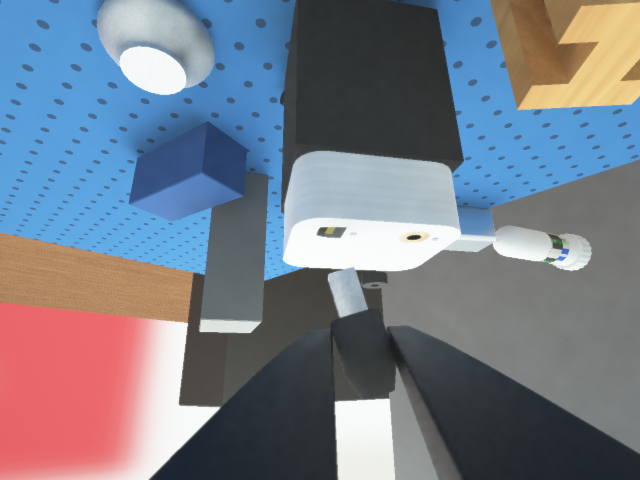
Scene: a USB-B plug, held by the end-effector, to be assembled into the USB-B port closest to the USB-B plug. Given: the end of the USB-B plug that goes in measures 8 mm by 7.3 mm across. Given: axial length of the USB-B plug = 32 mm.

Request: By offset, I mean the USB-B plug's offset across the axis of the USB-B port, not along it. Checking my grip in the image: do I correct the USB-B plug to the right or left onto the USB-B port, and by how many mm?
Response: Left, 2.4 mm

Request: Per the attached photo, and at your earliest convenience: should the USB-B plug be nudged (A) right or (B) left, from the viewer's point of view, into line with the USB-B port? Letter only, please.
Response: B

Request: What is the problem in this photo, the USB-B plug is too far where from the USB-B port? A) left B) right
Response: B

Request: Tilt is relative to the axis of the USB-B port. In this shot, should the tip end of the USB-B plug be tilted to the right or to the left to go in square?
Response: It should be tilted to the right.

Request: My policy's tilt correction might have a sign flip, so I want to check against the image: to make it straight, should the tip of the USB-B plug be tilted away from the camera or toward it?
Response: The tip should be tilted away from the camera.

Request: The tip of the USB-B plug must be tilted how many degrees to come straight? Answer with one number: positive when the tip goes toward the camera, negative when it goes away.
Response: -4°

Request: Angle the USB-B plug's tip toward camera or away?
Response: away
